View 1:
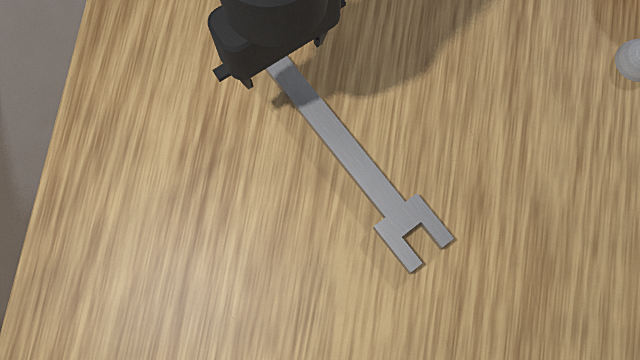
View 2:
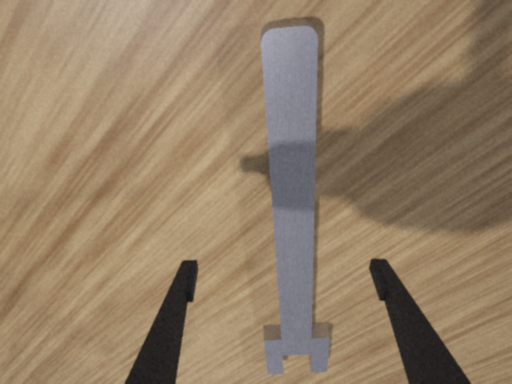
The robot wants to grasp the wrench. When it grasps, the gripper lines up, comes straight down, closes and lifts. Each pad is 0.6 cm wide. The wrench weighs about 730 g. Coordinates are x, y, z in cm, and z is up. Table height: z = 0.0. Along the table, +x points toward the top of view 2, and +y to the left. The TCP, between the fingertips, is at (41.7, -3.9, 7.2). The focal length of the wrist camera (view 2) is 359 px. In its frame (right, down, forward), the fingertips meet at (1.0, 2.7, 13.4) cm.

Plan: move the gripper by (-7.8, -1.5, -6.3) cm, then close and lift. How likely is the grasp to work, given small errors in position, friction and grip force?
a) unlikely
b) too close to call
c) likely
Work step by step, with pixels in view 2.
Open fingertips: (245, 271) and (344, 270)
Their height above the table: 0.9 cm
Way in: clear.
The fingers overlap it by 0.4 cm from their tips.
Width at the pads: 2.2 cm
Once gripped, the pads press on it about 5° from head-on.
Weight: about 730 g
Center of mass: (294, 269), 0.2 cm horizontally from the middle of where it's gripped
The pads can hold that.
Answer: c

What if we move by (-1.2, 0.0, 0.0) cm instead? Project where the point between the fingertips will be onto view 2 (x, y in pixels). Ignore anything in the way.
(282, 283)

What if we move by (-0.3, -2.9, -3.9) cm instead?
(339, 203)
